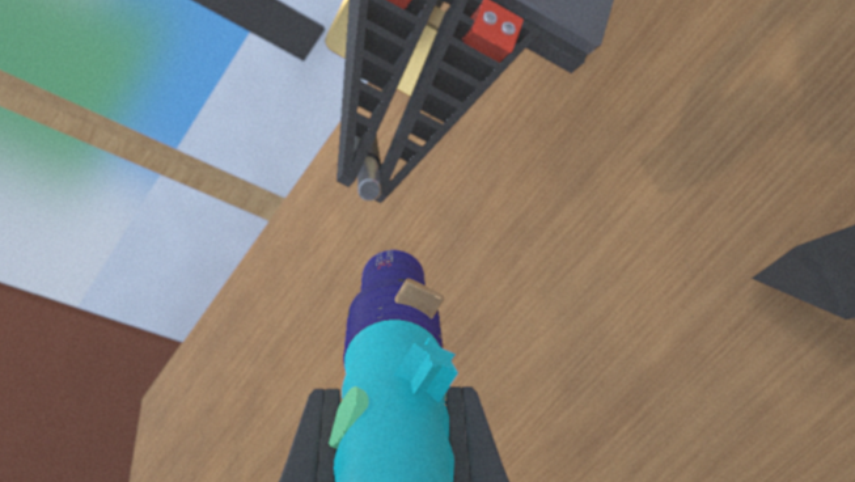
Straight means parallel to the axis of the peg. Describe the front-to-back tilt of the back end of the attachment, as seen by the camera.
Leaning away from the camera

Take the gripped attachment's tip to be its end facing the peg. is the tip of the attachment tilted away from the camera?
no

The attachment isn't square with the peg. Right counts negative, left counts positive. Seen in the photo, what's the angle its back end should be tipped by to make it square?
-3°

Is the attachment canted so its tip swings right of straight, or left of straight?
Right

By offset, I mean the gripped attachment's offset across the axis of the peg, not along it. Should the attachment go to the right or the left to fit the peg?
It should go to the left.

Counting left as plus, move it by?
3 mm
